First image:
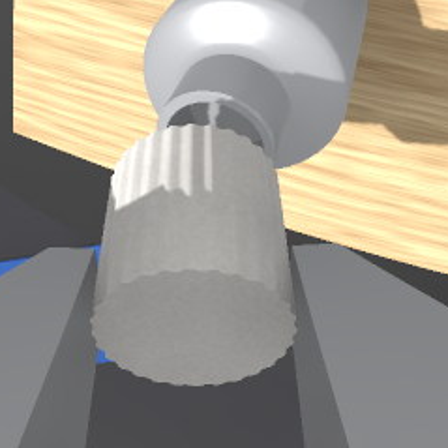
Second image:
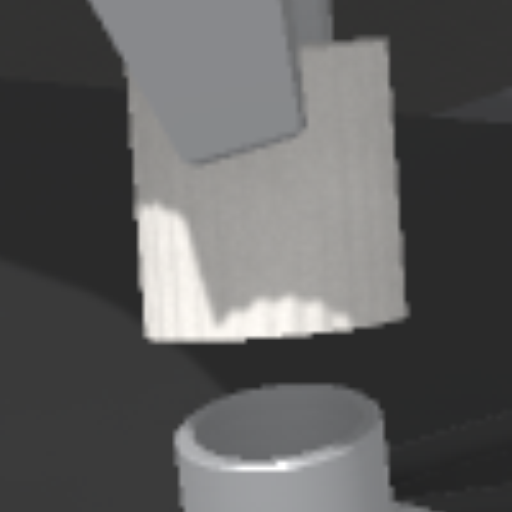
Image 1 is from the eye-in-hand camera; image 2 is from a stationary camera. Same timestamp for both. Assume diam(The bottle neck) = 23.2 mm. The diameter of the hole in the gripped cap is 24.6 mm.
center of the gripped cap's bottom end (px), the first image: (195, 189)
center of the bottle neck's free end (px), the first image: (214, 144)
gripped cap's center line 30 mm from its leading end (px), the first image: (193, 329)
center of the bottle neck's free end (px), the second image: (278, 424)
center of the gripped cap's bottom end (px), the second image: (276, 325)
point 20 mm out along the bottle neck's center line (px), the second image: (258, 258)
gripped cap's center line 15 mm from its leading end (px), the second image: (266, 191)
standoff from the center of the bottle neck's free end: 11.8 mm
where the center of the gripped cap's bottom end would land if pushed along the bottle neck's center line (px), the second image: (288, 423)
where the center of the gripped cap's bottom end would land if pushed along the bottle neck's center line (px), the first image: (214, 149)
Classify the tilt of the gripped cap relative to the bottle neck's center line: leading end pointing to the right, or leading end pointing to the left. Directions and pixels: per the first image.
left
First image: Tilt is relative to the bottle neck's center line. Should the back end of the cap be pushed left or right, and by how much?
Left, 17°
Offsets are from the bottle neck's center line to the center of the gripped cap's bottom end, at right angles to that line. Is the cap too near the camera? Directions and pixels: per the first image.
No
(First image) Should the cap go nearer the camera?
Yes
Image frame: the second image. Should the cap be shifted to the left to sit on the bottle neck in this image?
Yes
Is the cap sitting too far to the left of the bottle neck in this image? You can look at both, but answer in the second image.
No
